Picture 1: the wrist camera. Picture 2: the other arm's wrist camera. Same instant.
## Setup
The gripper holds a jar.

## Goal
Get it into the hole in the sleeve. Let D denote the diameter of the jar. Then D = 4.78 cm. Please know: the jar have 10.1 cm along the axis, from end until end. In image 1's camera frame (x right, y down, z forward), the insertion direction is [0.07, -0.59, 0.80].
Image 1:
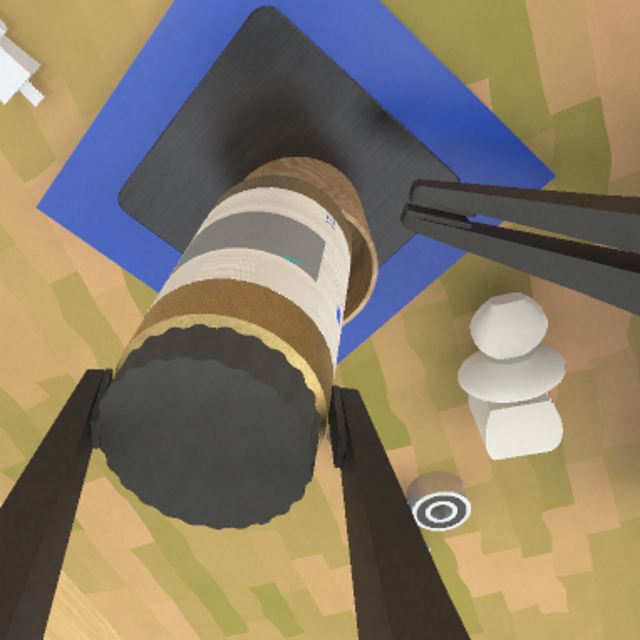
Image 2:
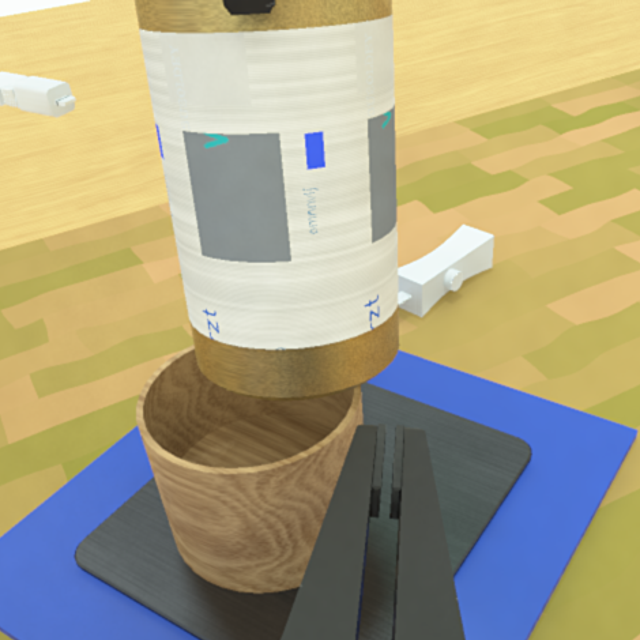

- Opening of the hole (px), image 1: (298, 274)
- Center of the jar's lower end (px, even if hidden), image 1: (276, 245)
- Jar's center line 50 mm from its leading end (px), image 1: (248, 323)
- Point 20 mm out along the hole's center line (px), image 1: (301, 305)
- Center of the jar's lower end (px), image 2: (299, 354)
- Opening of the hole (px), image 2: (249, 393)
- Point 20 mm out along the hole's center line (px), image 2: (235, 322)
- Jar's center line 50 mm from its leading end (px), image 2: (278, 136)
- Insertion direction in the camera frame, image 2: [0.05, 0.75, 0.66]
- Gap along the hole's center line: 3.9 mm
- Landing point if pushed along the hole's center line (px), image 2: (300, 367)
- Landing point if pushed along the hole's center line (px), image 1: (276, 240)
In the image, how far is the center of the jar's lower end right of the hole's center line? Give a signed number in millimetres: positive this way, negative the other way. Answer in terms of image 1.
-6.3
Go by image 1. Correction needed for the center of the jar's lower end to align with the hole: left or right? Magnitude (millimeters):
Right, 6.3 mm
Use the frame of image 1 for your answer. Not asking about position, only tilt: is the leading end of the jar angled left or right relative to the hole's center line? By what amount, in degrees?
Right, 10 deg
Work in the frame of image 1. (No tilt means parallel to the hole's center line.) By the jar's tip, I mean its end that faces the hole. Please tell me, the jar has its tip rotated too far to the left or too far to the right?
Too far to the right.
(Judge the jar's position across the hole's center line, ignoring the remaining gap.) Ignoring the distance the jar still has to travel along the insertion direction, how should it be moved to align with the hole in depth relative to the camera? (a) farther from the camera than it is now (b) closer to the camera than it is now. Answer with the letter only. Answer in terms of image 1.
a
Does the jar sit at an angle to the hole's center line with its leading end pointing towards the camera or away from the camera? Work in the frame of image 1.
Away
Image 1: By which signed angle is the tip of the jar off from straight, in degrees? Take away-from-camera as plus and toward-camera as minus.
+3°
